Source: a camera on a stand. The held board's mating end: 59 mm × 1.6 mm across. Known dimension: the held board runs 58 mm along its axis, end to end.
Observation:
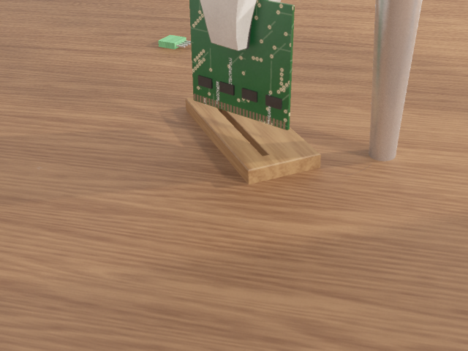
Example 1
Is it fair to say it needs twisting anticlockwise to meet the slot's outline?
No

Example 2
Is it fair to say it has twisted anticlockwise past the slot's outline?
Yes
